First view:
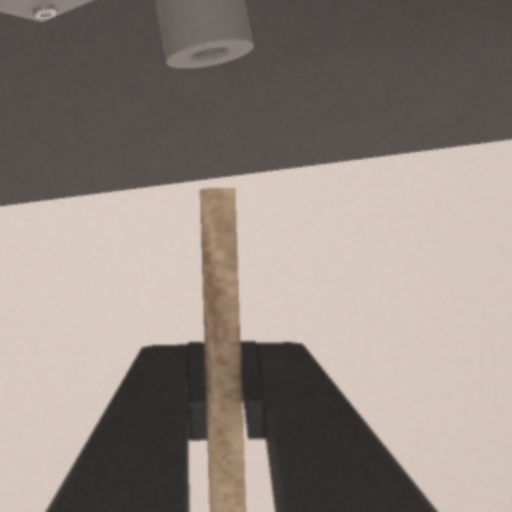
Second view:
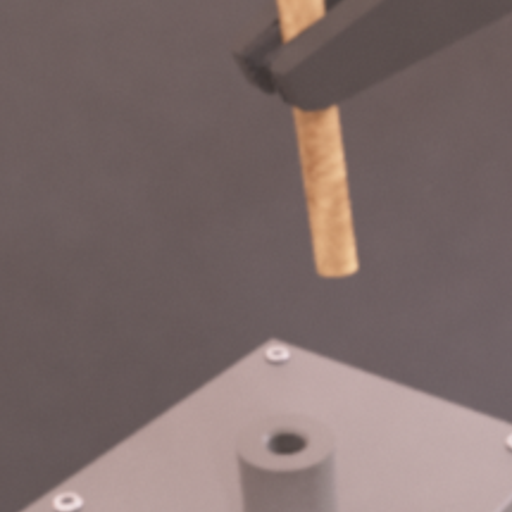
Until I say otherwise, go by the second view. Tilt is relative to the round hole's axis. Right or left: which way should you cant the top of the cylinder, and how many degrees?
Right, 5 degrees

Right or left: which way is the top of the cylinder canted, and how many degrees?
Left, 5 degrees

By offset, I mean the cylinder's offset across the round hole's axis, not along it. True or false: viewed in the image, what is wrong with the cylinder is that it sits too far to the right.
True

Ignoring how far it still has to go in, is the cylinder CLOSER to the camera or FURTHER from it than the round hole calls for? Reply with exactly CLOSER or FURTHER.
FURTHER

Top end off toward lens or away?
away

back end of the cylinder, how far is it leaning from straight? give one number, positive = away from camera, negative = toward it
+7°
